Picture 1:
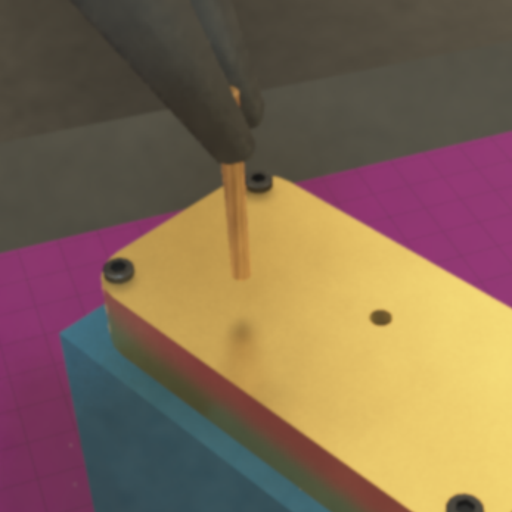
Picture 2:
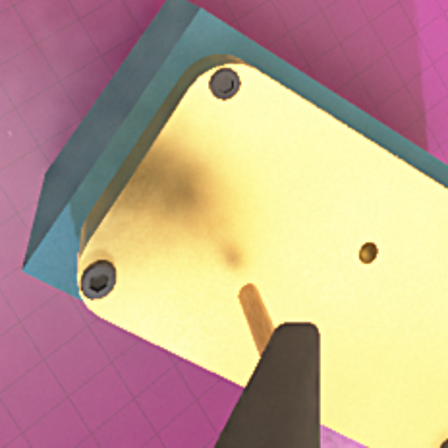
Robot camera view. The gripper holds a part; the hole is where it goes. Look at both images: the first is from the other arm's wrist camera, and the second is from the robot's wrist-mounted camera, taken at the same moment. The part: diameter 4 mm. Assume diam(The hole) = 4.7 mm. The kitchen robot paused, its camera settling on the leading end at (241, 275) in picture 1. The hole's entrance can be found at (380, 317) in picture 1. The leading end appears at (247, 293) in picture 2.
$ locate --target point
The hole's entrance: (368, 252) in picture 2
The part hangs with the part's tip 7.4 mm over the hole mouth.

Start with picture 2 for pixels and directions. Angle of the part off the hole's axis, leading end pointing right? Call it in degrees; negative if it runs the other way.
1.9
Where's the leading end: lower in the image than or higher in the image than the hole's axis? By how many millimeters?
0.5 mm lower
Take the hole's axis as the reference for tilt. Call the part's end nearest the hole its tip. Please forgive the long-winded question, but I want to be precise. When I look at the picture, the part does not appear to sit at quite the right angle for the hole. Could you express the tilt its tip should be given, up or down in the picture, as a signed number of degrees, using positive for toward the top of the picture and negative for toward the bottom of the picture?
+2.4°
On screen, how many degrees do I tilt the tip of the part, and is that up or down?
2.4°, up
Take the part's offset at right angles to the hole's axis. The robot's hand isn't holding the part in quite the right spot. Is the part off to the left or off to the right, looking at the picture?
It's off to the left.
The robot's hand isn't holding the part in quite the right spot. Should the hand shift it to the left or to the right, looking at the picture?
It should shift it to the right.
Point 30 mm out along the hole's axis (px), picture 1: (388, 199)
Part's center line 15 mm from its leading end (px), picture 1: (236, 214)
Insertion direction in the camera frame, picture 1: [0.00, 0.74, 0.67]
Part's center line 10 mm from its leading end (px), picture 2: (256, 315)
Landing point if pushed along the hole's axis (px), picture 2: (240, 277)
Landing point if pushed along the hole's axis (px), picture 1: (242, 303)
